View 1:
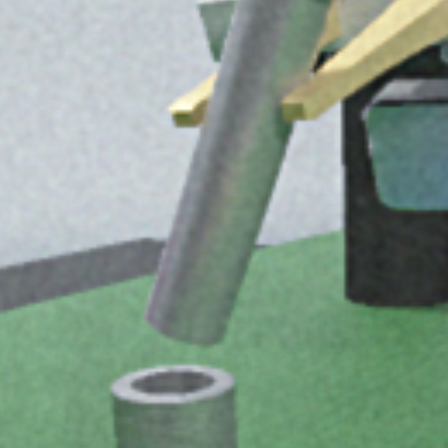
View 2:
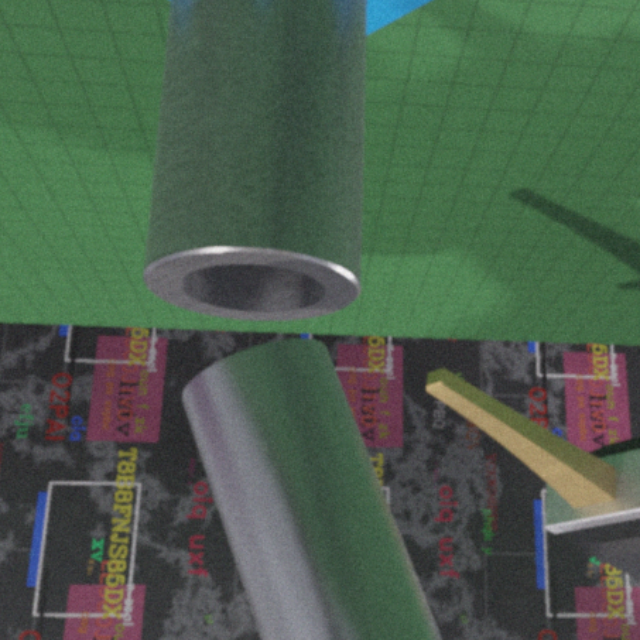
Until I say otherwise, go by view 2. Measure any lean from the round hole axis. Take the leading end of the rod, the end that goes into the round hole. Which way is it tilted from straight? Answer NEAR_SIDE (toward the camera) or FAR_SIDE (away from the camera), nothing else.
FAR_SIDE
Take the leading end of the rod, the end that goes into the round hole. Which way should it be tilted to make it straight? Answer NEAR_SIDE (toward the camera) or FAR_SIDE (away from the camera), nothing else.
NEAR_SIDE
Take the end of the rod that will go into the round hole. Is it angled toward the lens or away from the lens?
Away from the lens
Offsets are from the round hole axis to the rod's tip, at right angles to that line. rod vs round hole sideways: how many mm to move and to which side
0.9 mm, left
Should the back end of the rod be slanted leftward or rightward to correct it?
It should be slanted leftward.
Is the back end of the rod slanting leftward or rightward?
It slants rightward.
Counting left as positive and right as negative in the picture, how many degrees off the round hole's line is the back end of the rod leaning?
-21°
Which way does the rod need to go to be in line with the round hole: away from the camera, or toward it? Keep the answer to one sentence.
It needs to go away from the camera.
